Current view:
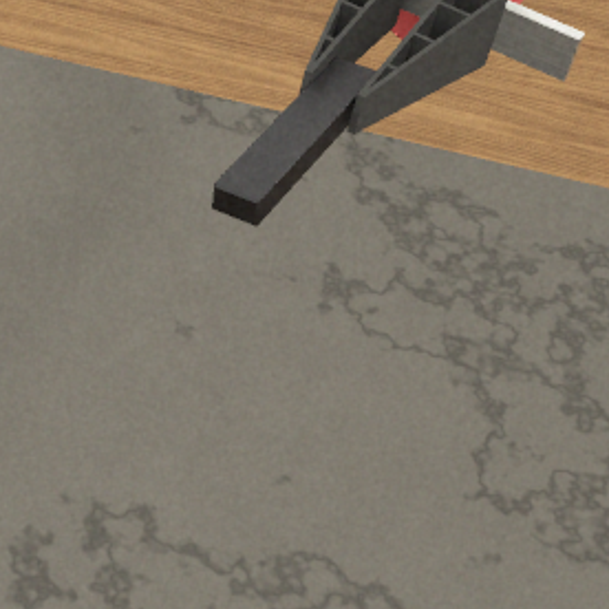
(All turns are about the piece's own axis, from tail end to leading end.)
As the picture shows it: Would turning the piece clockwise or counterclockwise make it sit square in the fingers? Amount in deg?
clockwise, 6°
